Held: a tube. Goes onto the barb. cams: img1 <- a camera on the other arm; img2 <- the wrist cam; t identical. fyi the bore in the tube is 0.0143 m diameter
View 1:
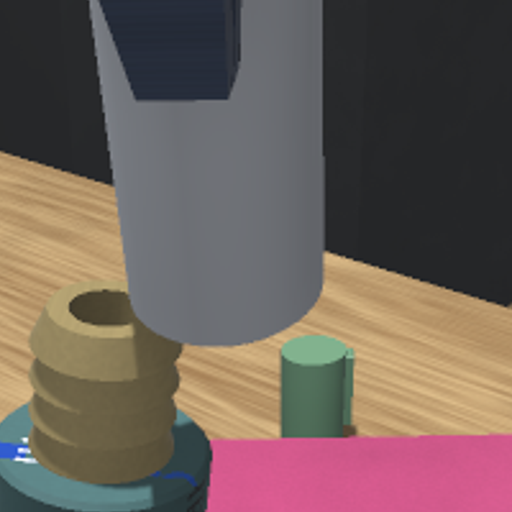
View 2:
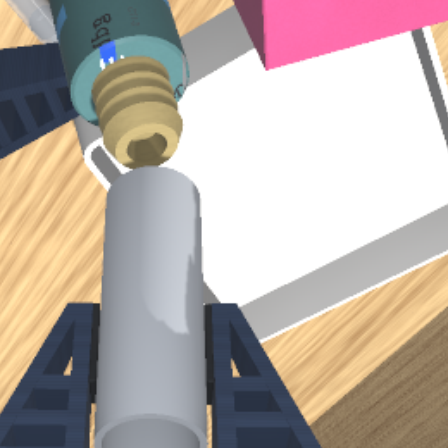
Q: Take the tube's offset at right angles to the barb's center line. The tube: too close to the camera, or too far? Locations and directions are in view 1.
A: Too close
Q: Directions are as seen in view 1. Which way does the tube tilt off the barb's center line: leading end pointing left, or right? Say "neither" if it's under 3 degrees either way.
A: Right
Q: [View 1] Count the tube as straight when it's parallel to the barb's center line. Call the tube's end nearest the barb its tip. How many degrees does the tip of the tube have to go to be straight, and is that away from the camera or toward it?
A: 11°, toward the camera
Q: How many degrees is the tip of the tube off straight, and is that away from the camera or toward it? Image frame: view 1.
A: 11°, away from the camera
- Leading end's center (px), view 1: (225, 286)
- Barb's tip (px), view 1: (107, 308)
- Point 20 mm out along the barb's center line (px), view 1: (118, 77)
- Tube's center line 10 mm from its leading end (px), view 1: (218, 184)
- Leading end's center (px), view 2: (153, 201)
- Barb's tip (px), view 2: (146, 147)
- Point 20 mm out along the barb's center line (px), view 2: (172, 241)
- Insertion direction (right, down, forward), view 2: [-0.19, -0.87, 0.46]
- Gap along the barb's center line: 3 mm
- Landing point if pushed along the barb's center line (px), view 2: (149, 187)
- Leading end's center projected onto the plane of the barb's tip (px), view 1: (222, 320)
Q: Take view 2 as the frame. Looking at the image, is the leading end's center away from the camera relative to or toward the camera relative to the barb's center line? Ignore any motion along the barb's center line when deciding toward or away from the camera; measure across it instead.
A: Away
